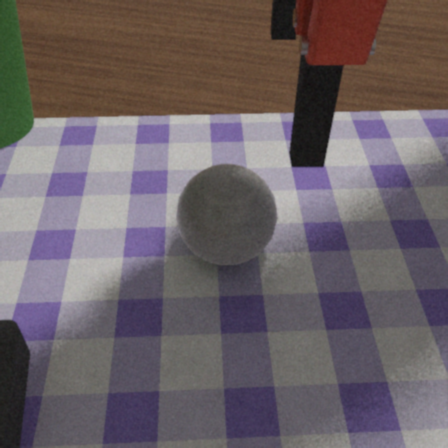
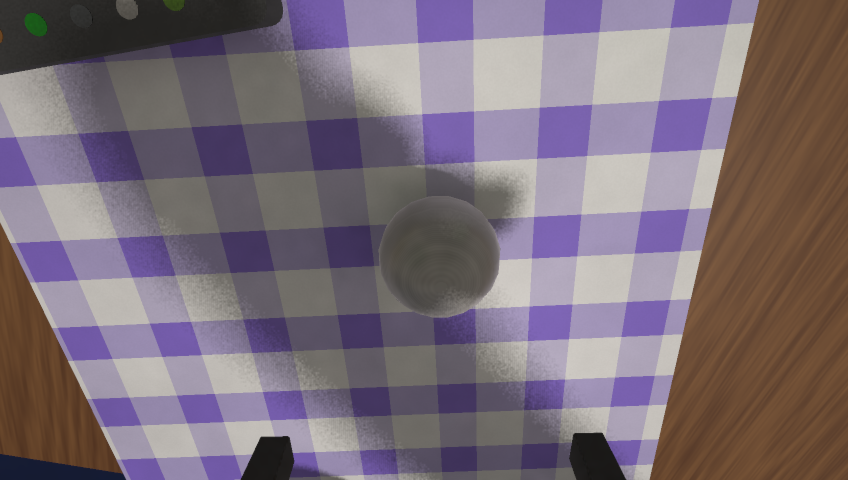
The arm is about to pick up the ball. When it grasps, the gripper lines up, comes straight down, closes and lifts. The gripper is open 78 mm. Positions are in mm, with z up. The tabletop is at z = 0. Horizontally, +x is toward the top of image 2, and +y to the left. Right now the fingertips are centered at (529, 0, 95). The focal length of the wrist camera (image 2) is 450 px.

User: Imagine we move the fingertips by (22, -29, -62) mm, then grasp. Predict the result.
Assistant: A finger hits the ball on the way in.

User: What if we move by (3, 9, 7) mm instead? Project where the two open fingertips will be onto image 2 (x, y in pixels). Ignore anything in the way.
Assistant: (248, 463) and (544, 460)

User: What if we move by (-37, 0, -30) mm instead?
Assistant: (326, 451) and (534, 449)

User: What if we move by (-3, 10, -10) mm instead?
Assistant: (268, 427) and (525, 424)

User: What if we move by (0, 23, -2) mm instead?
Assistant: (212, 444) and (487, 441)
